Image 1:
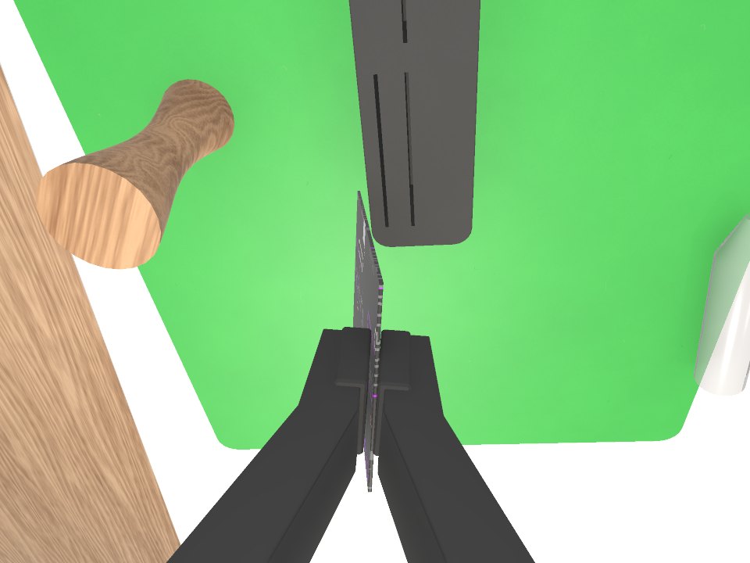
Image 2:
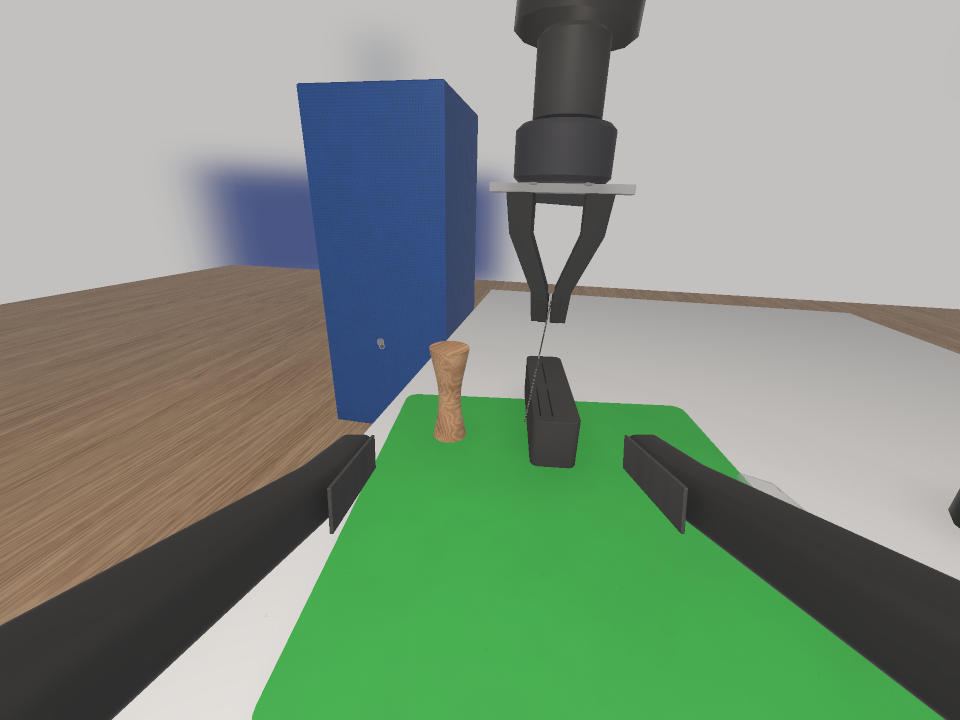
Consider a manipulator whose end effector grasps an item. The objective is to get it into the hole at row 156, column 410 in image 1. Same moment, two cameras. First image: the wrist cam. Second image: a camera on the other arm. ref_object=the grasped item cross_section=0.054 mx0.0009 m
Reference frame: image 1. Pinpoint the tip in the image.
[356, 262]
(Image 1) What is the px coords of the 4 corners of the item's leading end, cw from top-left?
[357, 194], [359, 194], [355, 323], [353, 323]
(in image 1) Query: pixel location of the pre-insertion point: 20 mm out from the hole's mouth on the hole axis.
[410, 182]
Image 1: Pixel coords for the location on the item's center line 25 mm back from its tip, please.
[359, 288]
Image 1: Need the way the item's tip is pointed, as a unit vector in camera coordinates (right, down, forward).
[-0.08, -0.38, 0.92]
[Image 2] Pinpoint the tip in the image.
[526, 413]
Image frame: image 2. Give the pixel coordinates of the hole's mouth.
[549, 400]
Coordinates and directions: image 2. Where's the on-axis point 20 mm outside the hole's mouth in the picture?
[551, 379]
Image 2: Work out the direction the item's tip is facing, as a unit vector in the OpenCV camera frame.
[-0.19, 0.97, 0.14]
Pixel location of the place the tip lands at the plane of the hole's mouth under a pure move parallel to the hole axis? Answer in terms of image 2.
[525, 421]
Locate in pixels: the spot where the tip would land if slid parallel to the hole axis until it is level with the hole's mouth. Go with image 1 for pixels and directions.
[357, 251]
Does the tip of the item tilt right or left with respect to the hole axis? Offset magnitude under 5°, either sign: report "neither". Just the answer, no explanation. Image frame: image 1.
Left
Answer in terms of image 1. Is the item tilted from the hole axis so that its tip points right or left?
Left
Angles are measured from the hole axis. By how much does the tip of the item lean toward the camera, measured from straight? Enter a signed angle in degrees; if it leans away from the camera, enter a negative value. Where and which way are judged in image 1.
-15°
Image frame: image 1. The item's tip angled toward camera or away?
away
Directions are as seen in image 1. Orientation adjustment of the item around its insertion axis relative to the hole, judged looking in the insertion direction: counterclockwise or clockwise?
counterclockwise
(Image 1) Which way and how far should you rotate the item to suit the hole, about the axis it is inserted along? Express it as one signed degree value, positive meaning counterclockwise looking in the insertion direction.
+8°
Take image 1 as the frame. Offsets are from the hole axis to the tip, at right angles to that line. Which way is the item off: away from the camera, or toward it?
away
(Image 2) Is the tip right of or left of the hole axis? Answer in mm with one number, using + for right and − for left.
-17
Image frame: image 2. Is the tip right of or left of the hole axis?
Left
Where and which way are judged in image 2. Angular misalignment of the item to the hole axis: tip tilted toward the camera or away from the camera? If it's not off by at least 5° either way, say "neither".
Toward
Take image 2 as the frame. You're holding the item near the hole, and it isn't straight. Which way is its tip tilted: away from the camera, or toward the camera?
toward
